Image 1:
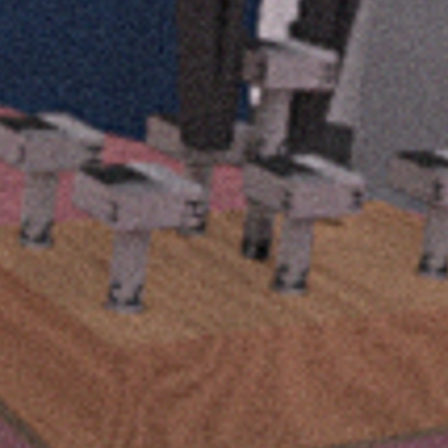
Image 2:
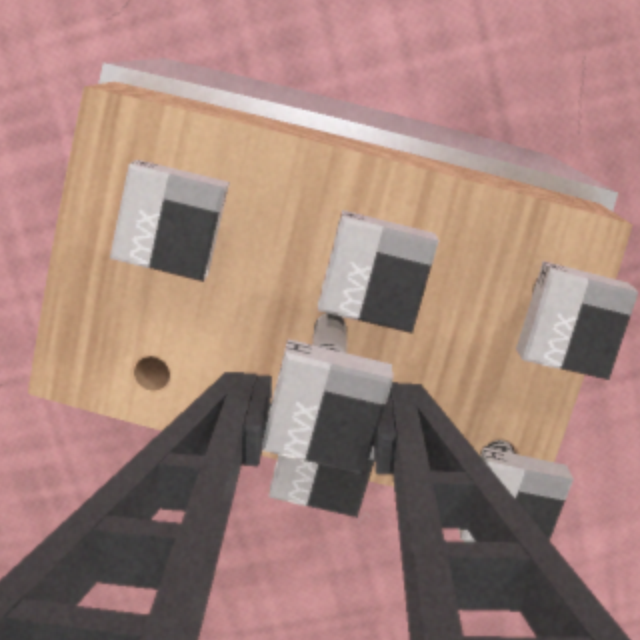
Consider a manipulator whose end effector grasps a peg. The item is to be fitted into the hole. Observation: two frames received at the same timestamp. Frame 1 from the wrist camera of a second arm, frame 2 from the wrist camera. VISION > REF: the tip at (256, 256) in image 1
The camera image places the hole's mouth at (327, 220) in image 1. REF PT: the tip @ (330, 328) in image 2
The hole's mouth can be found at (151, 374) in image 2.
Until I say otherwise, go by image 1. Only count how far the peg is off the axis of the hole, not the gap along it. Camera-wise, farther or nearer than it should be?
Nearer
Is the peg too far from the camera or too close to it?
Too close to the camera, by 26 mm.
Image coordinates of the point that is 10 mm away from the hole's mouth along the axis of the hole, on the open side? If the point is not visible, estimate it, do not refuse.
(335, 163)
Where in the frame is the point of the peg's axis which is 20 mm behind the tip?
(270, 128)
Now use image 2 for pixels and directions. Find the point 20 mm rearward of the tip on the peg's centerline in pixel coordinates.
(327, 376)
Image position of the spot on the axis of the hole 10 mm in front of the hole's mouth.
(137, 398)
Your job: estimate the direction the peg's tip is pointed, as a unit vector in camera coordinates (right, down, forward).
[0.05, -0.22, 0.97]
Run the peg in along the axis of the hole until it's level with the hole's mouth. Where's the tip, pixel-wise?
(330, 328)
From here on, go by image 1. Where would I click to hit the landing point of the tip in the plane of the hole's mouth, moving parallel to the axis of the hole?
(255, 257)
